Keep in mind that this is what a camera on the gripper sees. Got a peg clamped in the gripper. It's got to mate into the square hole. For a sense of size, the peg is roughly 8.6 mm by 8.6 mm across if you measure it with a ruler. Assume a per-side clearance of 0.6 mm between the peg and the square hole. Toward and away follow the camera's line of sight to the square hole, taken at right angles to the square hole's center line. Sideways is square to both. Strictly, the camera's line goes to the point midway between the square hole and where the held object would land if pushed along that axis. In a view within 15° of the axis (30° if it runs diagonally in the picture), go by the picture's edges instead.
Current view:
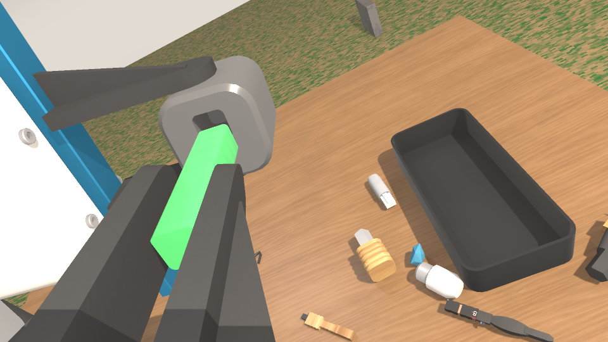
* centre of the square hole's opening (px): (212, 127)
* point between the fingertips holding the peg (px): (202, 185)
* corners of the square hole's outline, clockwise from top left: (189, 117), (221, 108), (234, 137), (204, 145)
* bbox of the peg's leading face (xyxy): [196, 122, 239, 159]
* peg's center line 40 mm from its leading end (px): (183, 245)
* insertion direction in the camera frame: [-0.02, -0.53, 0.85]
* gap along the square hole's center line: 11 mm
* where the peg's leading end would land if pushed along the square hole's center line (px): (224, 123)
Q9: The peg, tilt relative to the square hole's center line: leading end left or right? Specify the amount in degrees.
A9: 0°
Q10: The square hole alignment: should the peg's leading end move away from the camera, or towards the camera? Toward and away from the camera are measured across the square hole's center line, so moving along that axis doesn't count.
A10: away
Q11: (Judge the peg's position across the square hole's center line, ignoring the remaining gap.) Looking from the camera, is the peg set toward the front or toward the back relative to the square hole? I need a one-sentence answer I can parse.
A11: It is set toward the front.
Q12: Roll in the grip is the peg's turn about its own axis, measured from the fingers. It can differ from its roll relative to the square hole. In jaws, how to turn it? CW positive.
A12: +18°
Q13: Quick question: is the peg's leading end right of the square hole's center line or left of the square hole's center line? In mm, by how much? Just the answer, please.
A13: right, 3 mm
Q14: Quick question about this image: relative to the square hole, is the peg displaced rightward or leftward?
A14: It's displaced rightward.
